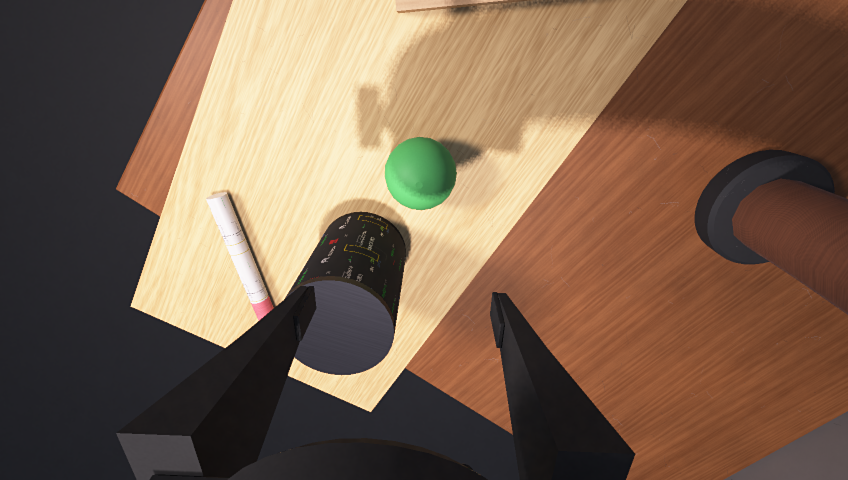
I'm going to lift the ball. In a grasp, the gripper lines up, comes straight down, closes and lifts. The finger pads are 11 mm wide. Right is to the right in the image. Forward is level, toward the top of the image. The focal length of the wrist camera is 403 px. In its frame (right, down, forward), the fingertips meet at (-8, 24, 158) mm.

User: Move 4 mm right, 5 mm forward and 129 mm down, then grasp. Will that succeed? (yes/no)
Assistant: no

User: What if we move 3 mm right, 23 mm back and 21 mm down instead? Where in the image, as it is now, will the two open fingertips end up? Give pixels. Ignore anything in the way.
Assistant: (339, 314) and (487, 319)

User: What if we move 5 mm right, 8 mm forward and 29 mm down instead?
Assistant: (342, 246) and (496, 251)

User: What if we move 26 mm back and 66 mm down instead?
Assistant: (352, 271) and (473, 275)

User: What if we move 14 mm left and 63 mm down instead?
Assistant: (322, 230) and (450, 235)
